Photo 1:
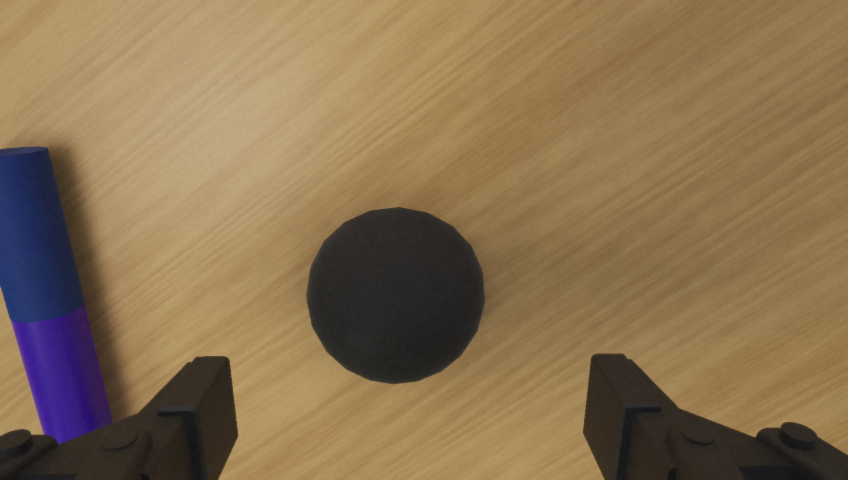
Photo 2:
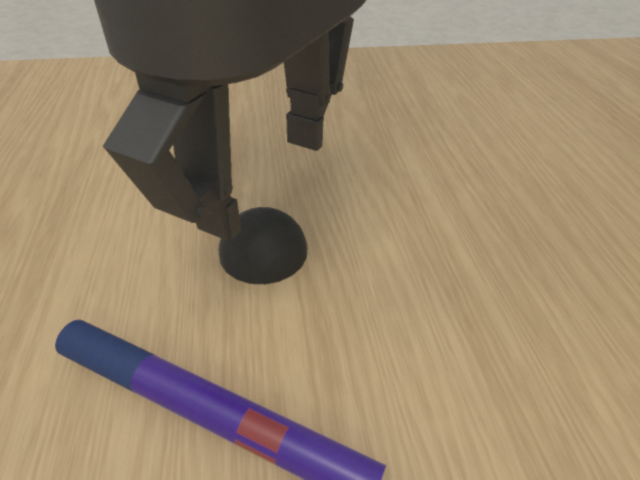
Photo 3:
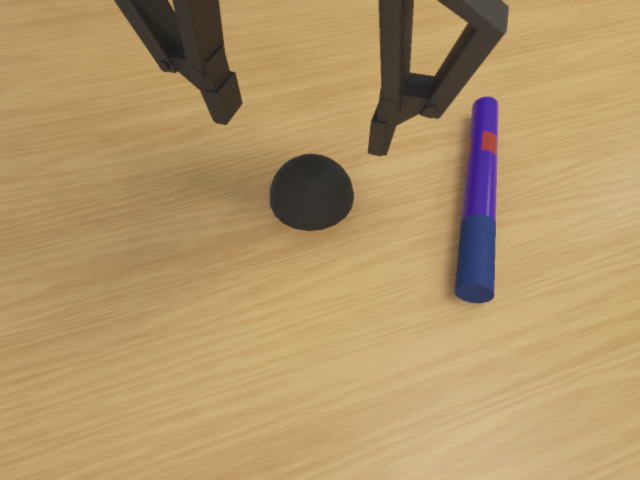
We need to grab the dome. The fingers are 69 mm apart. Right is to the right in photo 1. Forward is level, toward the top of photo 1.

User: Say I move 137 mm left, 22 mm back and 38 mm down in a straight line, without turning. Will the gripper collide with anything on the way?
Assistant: Yes.
